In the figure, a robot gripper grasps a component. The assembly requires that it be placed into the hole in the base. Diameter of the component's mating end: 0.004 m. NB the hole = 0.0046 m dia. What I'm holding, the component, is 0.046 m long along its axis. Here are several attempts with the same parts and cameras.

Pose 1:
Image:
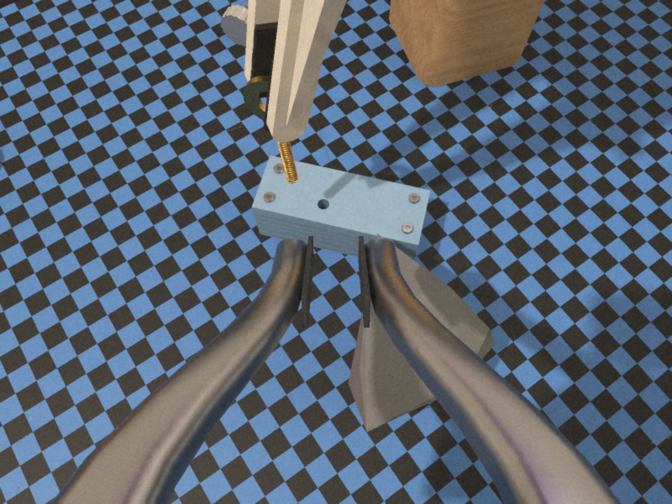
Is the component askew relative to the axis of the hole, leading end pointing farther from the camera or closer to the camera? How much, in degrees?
Closer, 5.6 degrees

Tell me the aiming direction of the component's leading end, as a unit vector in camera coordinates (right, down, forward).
[0.07, 0.48, 0.88]

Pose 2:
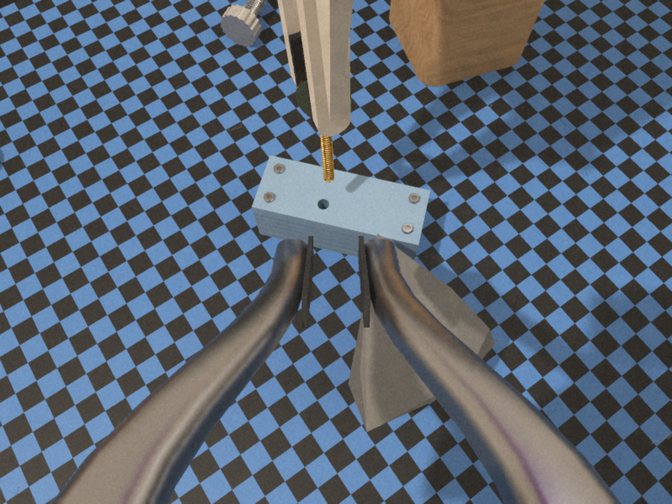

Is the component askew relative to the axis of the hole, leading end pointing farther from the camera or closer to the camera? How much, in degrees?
Closer, 9.0 degrees

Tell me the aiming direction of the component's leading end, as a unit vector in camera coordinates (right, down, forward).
[0.03, 0.53, 0.85]

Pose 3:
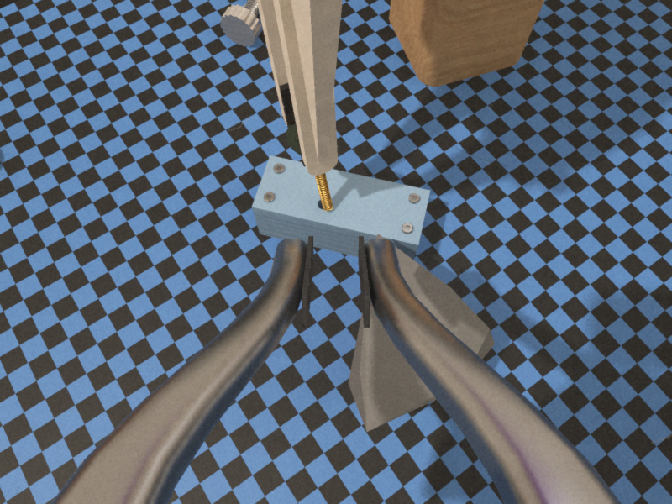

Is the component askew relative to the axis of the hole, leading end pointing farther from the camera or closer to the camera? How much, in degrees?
Closer, 9.0 degrees

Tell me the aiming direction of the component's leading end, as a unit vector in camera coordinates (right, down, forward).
[0.13, 0.53, 0.84]
